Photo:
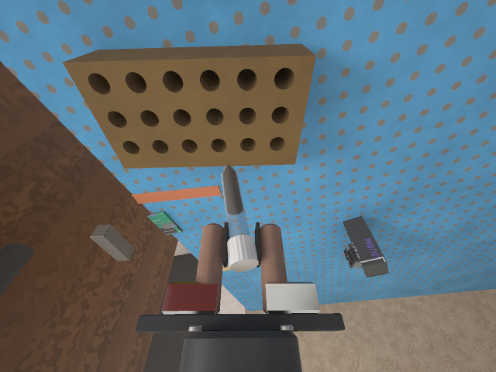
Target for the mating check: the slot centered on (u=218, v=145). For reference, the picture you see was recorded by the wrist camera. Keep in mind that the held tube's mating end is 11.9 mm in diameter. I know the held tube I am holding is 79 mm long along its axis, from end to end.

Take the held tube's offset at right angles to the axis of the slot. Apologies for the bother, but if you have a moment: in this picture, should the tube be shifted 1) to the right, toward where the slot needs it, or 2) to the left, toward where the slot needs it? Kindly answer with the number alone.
2

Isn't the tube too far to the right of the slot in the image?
Yes

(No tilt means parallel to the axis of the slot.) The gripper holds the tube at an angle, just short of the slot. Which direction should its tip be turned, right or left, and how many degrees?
Right, 9 degrees

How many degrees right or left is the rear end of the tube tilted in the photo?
9° right.

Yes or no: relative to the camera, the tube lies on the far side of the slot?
Yes
